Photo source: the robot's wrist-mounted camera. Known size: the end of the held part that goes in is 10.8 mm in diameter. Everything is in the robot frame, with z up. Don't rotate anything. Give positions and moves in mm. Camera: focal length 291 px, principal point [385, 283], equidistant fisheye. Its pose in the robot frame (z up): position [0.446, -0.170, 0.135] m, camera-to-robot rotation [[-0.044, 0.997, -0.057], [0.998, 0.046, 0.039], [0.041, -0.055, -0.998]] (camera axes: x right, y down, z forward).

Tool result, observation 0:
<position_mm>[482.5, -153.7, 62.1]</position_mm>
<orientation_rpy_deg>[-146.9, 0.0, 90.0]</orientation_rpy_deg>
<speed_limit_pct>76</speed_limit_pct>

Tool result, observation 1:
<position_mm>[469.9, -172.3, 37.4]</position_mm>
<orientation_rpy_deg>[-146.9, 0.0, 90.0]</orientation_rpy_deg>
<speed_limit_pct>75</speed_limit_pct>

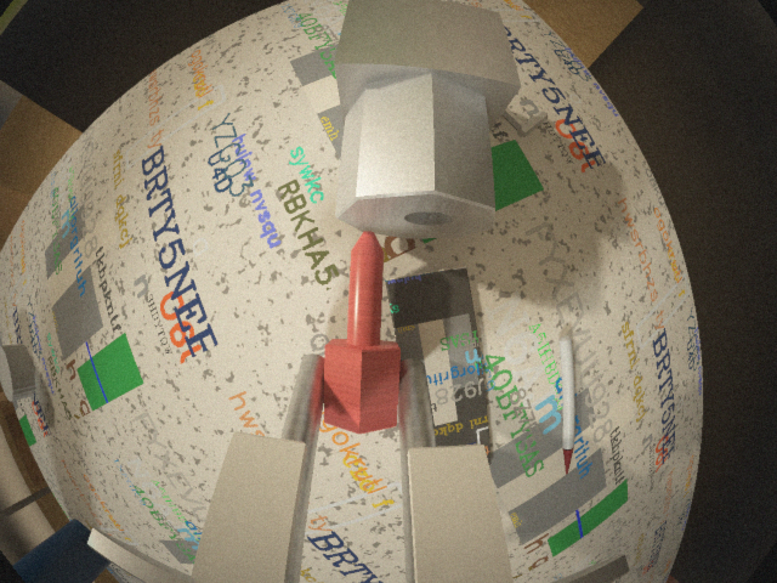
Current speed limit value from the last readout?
75%
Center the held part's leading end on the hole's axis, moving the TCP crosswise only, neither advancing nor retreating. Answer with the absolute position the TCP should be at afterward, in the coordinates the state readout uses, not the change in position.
[469.9, -155.3, 52.2]
